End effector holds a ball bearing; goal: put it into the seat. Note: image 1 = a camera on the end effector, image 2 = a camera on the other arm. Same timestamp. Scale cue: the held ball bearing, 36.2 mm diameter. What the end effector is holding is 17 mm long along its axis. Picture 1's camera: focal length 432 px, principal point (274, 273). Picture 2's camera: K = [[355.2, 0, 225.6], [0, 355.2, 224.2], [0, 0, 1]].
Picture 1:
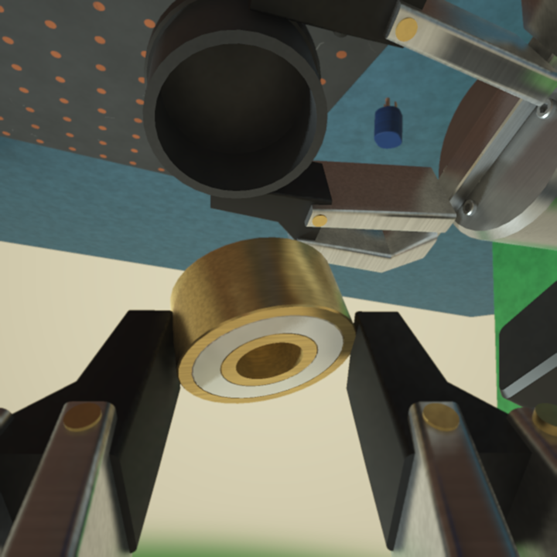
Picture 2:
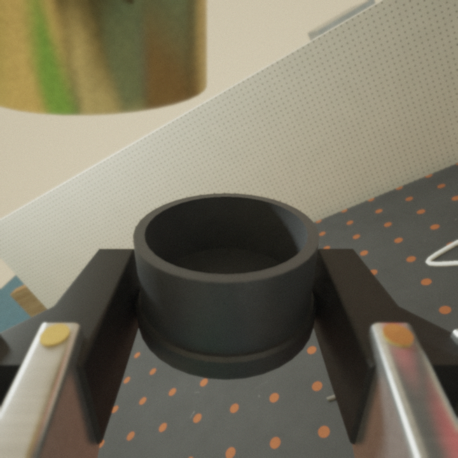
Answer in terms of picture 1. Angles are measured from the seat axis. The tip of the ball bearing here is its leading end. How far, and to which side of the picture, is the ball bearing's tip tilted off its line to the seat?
8° to the left
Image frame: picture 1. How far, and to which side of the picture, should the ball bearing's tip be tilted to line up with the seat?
8° to the right
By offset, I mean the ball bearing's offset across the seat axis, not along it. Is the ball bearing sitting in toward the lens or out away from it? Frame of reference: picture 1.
out
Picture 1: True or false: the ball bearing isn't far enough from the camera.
False
